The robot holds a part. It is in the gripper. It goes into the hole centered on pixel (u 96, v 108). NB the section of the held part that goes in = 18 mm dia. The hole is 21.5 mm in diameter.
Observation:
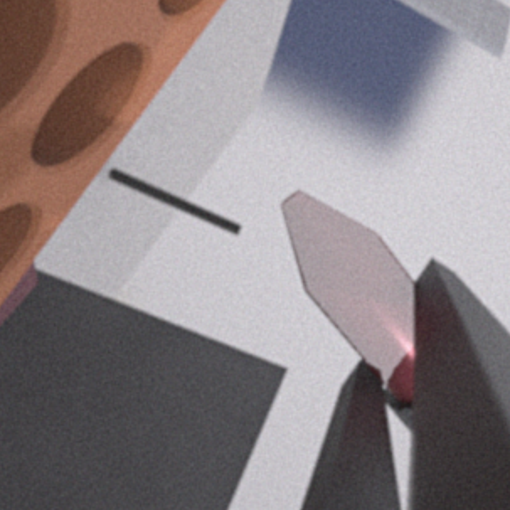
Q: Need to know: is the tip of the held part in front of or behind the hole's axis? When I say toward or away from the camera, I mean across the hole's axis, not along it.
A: Behind

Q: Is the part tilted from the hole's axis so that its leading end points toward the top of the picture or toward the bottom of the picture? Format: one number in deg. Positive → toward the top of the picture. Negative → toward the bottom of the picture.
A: 19

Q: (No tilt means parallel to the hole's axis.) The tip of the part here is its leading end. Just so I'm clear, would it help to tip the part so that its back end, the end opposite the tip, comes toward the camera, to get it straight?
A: Yes

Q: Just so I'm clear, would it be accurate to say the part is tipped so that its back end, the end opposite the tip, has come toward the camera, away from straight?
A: No
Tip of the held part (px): (290, 197)
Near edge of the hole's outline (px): (64, 91)
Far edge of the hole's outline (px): (121, 121)
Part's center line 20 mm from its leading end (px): (353, 275)
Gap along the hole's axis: 28 mm
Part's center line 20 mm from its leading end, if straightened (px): (378, 252)
